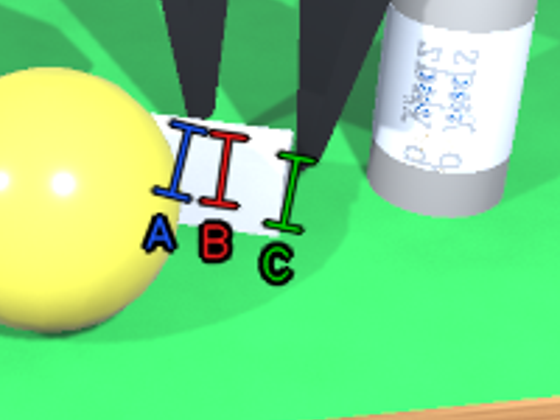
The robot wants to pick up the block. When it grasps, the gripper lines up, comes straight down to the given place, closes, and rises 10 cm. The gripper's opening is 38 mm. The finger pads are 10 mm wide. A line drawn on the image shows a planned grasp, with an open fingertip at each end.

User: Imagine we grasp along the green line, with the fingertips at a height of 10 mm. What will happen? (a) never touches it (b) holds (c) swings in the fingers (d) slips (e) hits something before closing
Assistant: b
